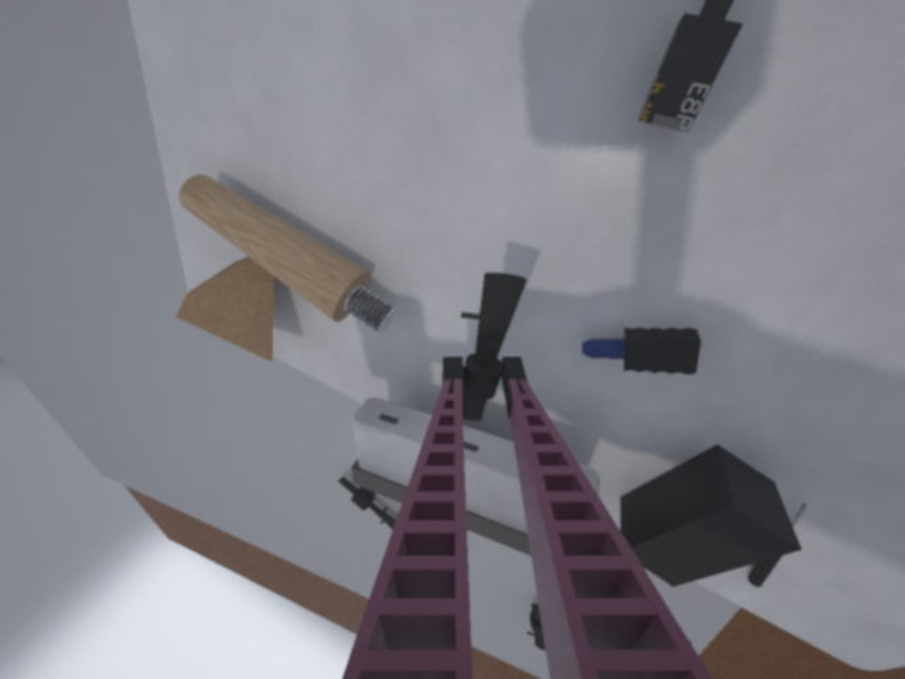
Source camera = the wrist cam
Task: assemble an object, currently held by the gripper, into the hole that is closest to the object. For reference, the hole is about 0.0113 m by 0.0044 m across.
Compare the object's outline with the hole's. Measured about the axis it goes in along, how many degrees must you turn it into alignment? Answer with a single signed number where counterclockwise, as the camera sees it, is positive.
-21 degrees
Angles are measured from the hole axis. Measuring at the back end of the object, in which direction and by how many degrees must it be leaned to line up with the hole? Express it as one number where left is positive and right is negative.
+5°
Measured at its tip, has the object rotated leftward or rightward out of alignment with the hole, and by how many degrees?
Leftward, 5°
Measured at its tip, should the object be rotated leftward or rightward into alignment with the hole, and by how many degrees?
Rightward, 5°
